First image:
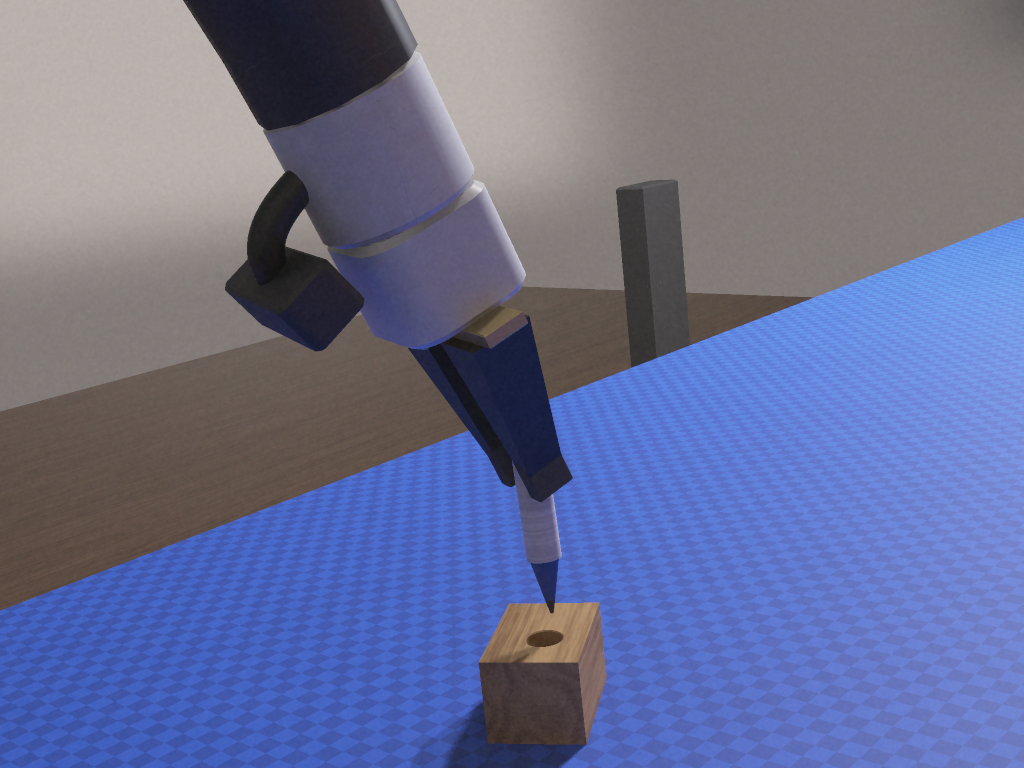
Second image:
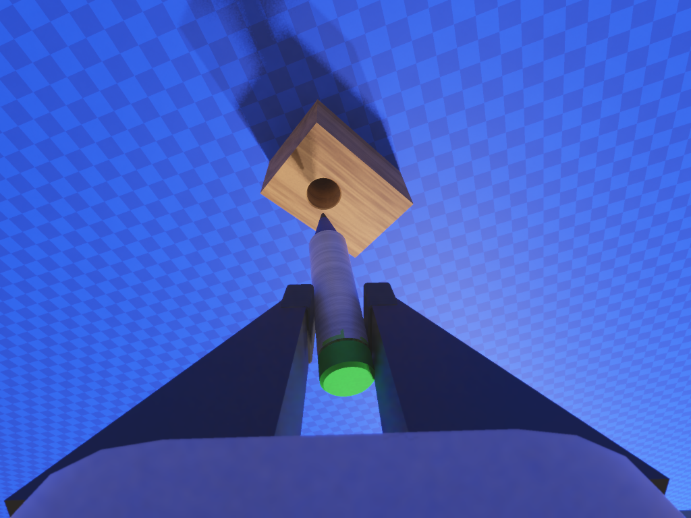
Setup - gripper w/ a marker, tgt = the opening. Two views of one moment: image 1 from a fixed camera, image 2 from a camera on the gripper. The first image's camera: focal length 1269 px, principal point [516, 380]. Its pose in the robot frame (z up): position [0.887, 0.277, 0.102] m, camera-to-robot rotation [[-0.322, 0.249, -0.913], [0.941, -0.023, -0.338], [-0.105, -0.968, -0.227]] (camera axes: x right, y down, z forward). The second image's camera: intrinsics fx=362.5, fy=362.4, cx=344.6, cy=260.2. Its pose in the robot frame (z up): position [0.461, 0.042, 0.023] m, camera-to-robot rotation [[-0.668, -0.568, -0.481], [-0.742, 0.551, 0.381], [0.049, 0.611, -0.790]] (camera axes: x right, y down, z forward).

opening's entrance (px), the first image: [544, 638]
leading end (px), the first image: [552, 612]
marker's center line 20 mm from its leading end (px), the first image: [545, 569]
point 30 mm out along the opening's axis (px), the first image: [537, 574]
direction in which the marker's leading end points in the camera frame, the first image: [0.14, 0.98, 0.16]
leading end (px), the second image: [322, 214]
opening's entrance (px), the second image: [323, 194]
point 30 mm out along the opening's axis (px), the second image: [323, 227]
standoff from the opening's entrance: 11 mm
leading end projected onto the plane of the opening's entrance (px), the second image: [322, 203]
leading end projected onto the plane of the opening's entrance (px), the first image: [554, 635]
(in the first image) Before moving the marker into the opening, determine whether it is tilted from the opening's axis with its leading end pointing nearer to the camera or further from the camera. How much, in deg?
4° nearer
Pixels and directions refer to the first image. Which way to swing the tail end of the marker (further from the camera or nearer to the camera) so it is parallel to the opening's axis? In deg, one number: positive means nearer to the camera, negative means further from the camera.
4
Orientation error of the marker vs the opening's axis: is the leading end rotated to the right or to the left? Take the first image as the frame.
right
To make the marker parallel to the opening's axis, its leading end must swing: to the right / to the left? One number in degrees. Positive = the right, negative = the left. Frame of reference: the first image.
-2
